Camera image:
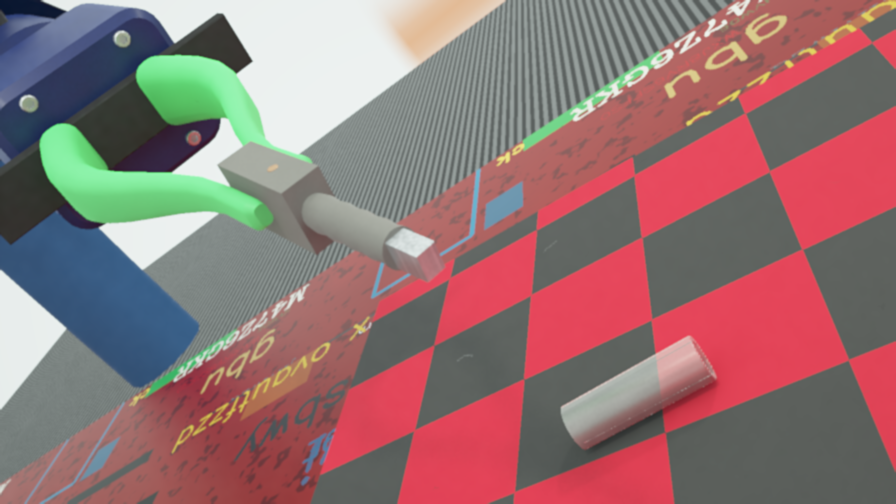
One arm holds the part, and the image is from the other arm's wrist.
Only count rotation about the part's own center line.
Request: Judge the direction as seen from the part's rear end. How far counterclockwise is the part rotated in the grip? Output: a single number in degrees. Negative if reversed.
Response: +3
